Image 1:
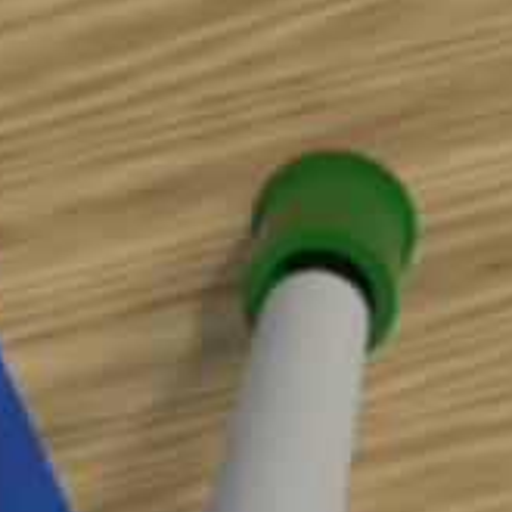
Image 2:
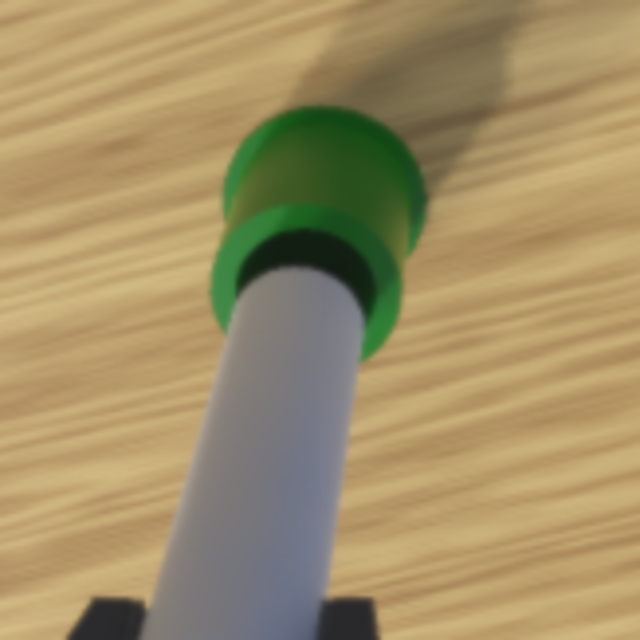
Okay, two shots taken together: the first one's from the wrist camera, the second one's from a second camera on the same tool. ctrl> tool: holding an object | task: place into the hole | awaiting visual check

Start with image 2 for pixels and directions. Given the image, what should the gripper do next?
Move the object 1 mm closer to the camera. Then slide it straight in.
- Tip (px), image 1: (315, 319)
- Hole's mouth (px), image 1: (318, 299)
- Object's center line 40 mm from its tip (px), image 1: (277, 496)
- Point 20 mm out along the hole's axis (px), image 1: (302, 373)
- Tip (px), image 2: (297, 326)
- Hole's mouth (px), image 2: (305, 292)
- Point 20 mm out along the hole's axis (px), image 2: (286, 384)
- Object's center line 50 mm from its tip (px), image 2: (235, 621)
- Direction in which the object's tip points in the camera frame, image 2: [0.01, -0.32, 0.95]
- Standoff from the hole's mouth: 7 mm
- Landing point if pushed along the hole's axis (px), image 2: (303, 297)
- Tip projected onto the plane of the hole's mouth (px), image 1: (320, 296)
